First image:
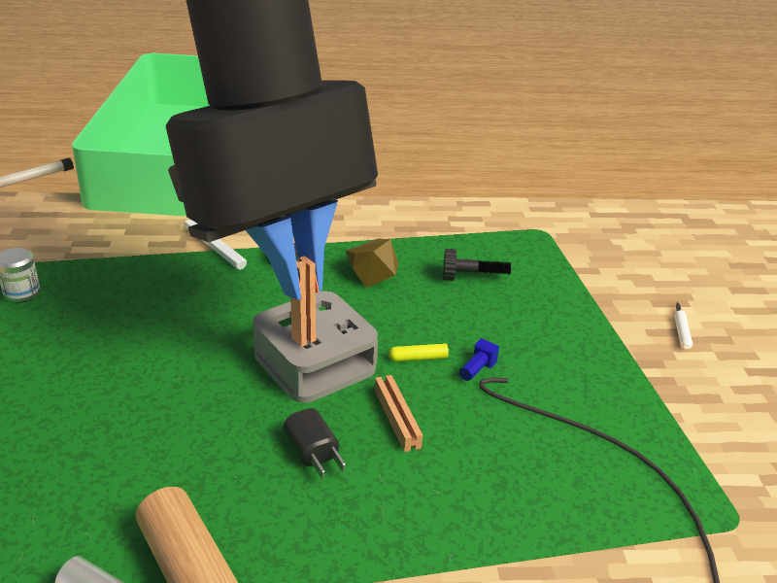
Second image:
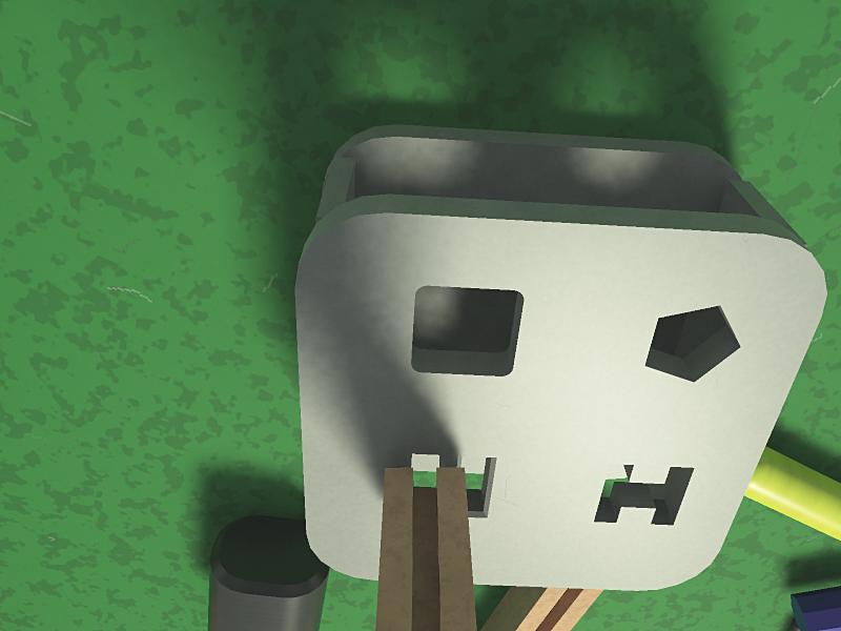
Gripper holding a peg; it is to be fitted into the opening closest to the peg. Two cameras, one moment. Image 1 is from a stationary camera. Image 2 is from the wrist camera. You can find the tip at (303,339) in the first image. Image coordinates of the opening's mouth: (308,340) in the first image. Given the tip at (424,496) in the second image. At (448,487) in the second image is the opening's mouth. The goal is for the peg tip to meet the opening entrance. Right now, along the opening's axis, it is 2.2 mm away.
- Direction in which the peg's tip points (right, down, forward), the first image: [-0.03, 0.84, 0.54]
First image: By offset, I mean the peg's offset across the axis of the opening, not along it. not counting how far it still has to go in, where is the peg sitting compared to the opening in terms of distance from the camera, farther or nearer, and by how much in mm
nearer, 1.5 mm
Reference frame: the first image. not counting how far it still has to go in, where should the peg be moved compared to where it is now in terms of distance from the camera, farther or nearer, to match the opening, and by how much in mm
farther, 1.5 mm
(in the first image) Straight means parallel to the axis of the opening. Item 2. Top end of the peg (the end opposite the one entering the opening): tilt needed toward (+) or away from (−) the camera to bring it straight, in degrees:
2°
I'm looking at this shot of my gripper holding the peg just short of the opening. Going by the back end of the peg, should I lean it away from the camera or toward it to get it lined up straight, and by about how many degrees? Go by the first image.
Toward the camera, 2°
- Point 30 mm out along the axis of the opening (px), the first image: (308,302)
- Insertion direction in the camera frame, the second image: [0.00, -0.55, 0.83]
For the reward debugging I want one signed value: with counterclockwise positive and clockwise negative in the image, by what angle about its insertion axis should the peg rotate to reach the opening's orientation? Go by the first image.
-4°
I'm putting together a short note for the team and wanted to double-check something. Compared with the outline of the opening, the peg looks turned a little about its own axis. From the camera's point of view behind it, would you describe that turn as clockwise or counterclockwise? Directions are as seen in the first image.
Counterclockwise
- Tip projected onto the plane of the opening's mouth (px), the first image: (303,342)
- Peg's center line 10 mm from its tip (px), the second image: (425,553)
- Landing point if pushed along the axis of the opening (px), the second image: (425,484)
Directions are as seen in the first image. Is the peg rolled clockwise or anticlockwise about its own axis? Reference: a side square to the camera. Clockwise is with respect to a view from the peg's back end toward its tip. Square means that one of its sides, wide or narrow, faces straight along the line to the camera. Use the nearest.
Anticlockwise
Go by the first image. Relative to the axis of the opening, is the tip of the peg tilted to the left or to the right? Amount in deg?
1 deg right
